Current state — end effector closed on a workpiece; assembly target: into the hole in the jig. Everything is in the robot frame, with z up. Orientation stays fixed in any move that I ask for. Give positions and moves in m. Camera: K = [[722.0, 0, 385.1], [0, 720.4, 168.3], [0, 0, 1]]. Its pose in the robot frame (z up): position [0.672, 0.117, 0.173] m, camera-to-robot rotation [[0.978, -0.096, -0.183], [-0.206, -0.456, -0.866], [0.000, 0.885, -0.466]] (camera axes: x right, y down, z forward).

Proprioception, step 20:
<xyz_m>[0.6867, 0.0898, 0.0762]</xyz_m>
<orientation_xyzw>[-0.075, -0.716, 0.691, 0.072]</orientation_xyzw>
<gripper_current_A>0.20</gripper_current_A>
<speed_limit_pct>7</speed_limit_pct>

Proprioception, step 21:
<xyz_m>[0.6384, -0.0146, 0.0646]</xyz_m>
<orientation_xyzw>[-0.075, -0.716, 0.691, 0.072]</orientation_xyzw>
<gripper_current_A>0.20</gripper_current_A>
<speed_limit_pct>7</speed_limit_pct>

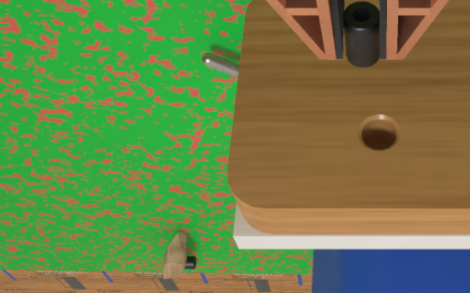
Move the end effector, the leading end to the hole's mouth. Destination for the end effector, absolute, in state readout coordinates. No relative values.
[0.6335, -0.0556, 0.0633]

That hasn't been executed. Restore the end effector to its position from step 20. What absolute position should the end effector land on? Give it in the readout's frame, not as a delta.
[0.6867, 0.0898, 0.0762]

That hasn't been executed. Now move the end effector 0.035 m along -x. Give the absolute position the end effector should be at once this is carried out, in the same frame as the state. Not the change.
[0.6034, -0.0146, 0.0646]
